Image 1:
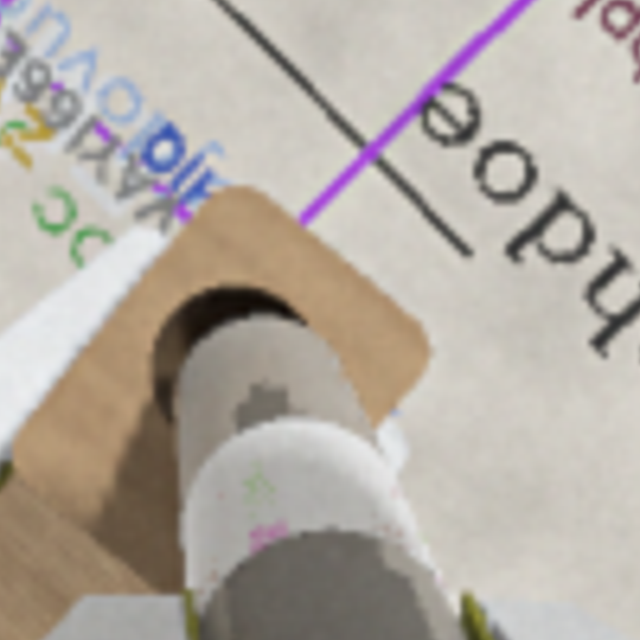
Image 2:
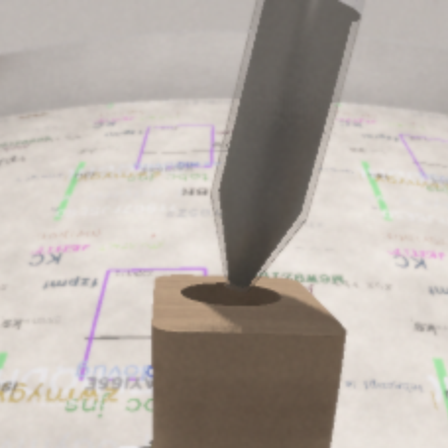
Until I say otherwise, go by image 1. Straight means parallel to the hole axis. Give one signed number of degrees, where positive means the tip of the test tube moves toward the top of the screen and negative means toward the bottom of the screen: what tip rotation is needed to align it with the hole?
-10.1
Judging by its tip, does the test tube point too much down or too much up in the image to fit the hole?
up
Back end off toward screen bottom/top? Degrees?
Toward screen bottom, 10.1°
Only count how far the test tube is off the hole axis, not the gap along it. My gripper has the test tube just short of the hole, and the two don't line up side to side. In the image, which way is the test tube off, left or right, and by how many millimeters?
Right, 2 mm
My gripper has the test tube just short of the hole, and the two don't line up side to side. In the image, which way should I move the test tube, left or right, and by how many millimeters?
Left, 2 mm
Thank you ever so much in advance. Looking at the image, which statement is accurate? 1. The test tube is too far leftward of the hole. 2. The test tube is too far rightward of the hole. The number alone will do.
2
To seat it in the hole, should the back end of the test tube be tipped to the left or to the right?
left
